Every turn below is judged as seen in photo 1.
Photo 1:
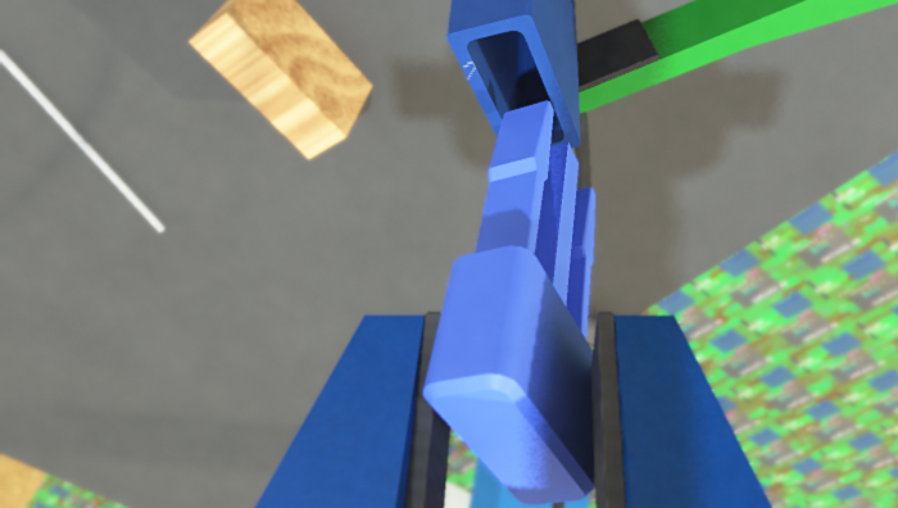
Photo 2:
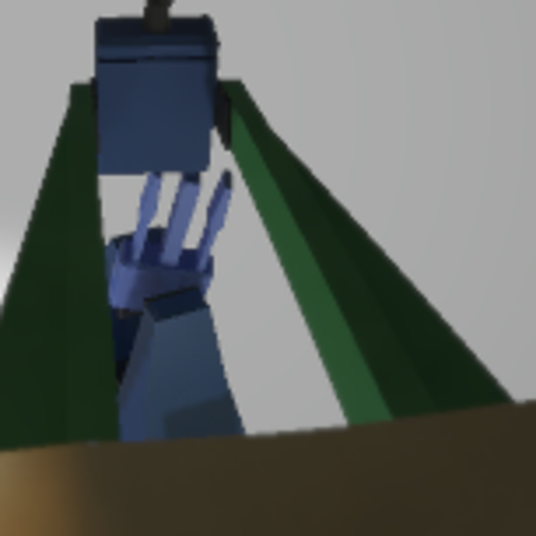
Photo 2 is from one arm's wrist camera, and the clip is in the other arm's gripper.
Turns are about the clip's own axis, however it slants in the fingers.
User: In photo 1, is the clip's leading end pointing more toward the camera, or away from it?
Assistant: Away

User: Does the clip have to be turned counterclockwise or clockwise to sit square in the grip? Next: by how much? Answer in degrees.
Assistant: 23° clockwise
